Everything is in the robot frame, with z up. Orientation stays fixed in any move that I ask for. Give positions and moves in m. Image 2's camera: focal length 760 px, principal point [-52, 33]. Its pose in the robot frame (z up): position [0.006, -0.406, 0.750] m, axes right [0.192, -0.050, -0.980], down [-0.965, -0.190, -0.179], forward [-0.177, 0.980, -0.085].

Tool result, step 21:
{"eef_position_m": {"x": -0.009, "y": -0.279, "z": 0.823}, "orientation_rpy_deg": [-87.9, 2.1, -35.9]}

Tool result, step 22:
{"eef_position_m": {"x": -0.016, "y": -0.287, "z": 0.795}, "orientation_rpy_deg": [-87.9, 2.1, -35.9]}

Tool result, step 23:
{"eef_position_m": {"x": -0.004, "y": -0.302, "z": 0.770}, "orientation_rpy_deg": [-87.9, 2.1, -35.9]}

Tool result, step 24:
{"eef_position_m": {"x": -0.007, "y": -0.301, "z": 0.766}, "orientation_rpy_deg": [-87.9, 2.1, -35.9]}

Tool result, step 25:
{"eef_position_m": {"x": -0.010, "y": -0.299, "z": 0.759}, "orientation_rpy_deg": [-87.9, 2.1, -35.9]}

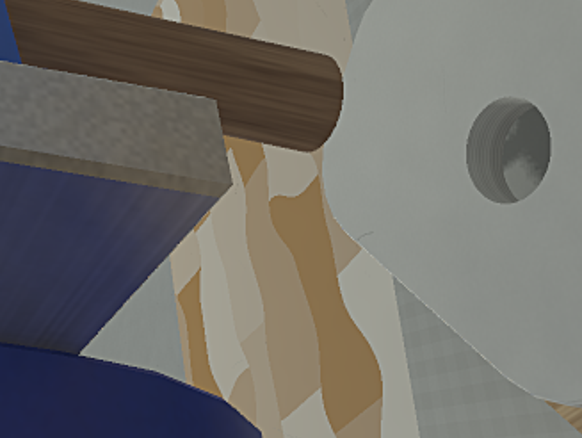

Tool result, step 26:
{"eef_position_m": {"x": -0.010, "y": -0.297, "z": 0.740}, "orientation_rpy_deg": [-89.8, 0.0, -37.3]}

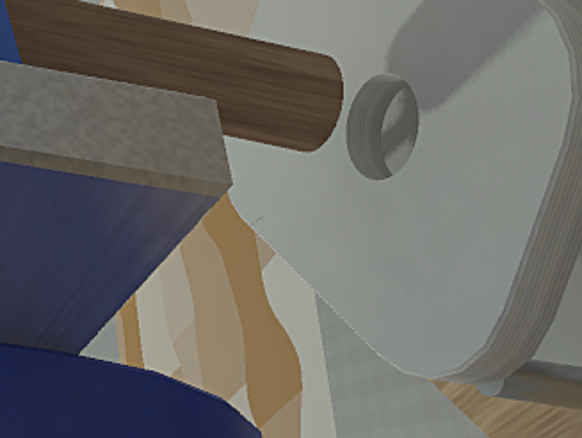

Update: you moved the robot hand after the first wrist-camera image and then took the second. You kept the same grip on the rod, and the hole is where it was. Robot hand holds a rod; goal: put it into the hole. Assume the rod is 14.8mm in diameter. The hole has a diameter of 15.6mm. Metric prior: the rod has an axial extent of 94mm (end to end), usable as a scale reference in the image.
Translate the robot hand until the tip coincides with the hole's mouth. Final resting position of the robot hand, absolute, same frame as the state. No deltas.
{"x": -0.011, "y": -0.300, "z": 0.731}

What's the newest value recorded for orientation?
[-89.8, 0.0, -37.3]

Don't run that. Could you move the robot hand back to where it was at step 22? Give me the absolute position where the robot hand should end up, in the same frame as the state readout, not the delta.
{"x": -0.016, "y": -0.287, "z": 0.795}

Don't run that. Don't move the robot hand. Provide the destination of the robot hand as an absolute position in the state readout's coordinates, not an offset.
{"x": -0.010, "y": -0.297, "z": 0.740}
